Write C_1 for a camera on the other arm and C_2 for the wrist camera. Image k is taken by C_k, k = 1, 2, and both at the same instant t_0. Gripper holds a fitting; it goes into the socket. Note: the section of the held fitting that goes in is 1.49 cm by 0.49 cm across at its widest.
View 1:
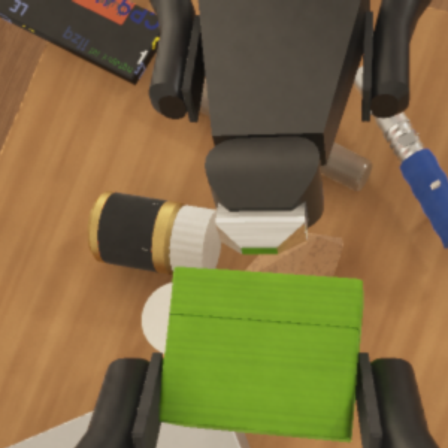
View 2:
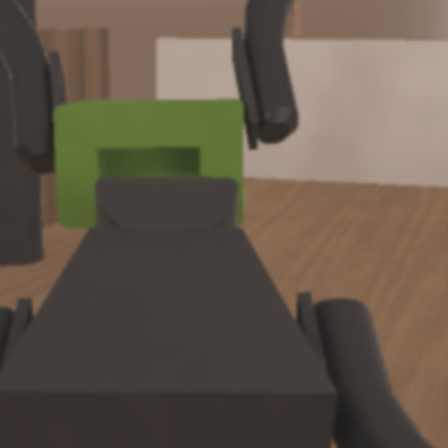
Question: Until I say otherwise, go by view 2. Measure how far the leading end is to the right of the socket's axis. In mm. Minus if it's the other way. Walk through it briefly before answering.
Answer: Leading end at [167, 180], socket at [149, 166]
Gap along the axis ≈ 6.2 mm
Pushed straight in, it lands at [170, 176]
Its miss has a component of 20.7 px to the right
Scale that way ≈ 6.42 px/mm
Offset = 20.7 / 6.42 = 3.2 mm
So: 3.2

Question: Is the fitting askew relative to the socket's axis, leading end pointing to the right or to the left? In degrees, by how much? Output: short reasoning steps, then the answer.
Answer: Leading end at [167, 180]
50 mm back along its center line: [164, 386]
If it were straight, that would be at [131, 231]
The difference has a component of 28.2 px to the right
At about 9.45 px/mm, that's 28.2 / 9.45 = 3.0 mm
Its back end leans asin(3.0 / 50) = 3° that way, so its leading end points to the left
So: left, 3 degrees

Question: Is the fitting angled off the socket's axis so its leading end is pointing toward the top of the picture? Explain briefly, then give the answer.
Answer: Leading end at [167, 180]
50 mm back along its center line: [164, 386]
If it were straight, that would be at [131, 231]
The difference has a component of 161.4 px toward the bottom of the picture
At about 9.23 px/mm, that's 161.4 / 9.23 = 17.5 mm
Its back end leans asin(17.5 / 50) = 20° that way, so its leading end points toward the top of the picture
So: yes

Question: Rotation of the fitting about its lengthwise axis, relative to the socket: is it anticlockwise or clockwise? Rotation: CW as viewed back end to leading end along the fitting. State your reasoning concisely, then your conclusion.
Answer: Across its leading end, its midline runs from [146, 180] to [187, 180]
Matched to the socket, that would run from [146, 180] to [187, 179]
So it's rolled about 2° clockwise
So: clockwise

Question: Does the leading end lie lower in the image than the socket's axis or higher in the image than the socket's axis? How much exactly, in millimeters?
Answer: lower, 1.4 mm

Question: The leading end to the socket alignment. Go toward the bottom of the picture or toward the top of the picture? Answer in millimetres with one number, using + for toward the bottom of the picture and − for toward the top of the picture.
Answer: -1.4
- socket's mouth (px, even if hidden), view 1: [273, 286]
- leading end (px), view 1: [259, 250]
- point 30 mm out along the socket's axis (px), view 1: [291, 111]
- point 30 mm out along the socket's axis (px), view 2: [128, 188]
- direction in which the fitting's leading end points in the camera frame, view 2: [-0.01, -0.54, 0.84]
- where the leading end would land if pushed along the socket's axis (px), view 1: [255, 287]
